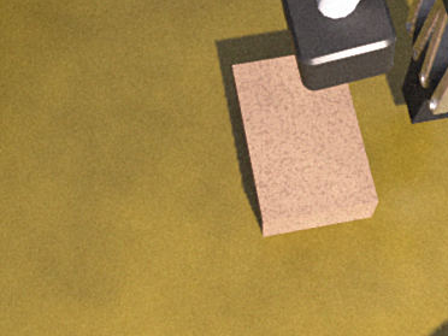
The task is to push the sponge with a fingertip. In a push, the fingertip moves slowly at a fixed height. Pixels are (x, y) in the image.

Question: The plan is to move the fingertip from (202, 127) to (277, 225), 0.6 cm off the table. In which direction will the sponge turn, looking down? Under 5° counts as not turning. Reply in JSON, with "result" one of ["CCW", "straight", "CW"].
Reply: {"result": "CCW"}
